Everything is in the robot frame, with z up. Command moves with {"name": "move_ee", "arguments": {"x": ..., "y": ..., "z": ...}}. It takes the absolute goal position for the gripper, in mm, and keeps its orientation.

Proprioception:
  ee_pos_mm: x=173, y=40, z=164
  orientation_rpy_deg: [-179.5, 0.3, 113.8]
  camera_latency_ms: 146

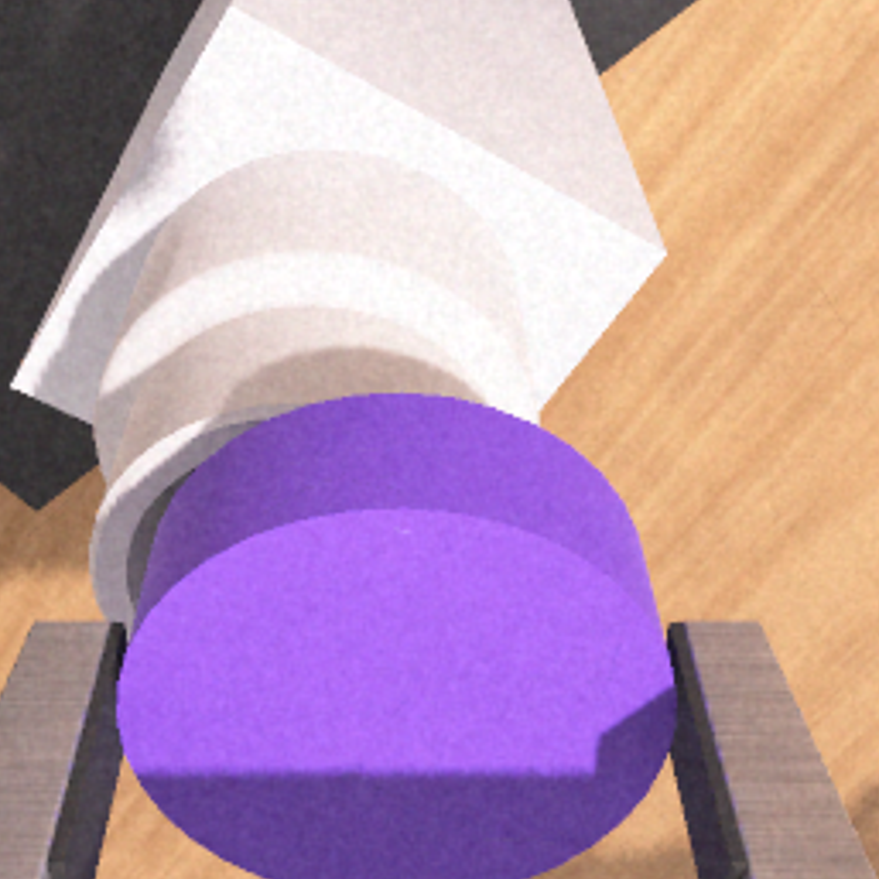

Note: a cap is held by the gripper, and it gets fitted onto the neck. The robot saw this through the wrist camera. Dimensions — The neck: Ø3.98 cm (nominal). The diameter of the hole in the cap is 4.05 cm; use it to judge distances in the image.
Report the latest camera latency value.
146 ms
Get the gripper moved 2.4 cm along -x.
{"name": "move_ee", "arguments": {"x": 149, "y": 40, "z": 164}}
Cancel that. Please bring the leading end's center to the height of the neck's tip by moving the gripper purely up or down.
{"name": "move_ee", "arguments": {"x": 173, "y": 40, "z": 159}}
